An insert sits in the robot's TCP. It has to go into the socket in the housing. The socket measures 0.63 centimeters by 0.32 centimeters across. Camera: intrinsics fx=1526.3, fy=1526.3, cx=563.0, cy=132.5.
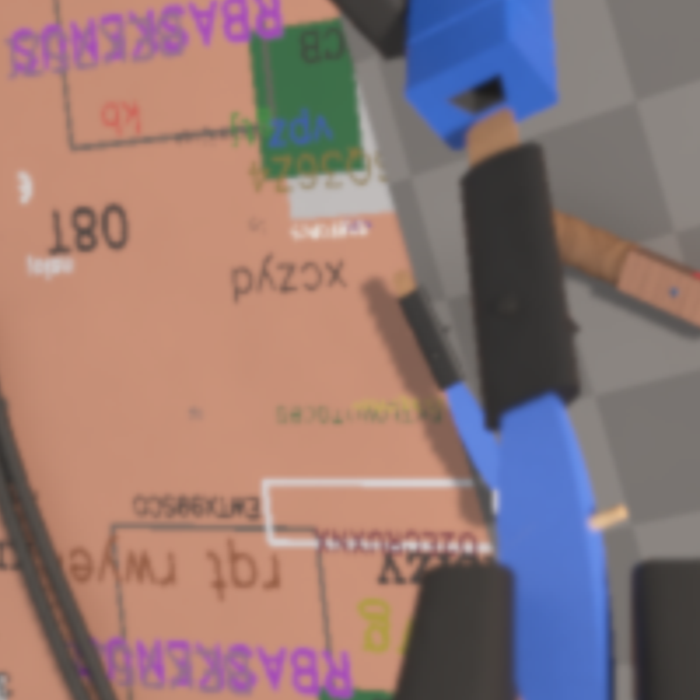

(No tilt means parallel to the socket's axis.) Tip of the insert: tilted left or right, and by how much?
Left by 4°

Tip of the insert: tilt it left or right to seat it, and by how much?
Right by 4°

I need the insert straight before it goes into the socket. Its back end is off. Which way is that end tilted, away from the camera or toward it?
Away from the camera.

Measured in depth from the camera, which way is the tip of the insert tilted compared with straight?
Toward the camera

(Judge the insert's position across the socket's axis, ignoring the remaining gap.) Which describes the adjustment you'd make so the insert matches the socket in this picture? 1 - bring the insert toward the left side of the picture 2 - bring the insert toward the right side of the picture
1

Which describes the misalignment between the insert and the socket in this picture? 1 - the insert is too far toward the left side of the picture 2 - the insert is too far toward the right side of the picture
2

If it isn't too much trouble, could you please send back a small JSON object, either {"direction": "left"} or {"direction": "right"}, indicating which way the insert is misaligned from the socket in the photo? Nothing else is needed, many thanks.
{"direction": "right"}
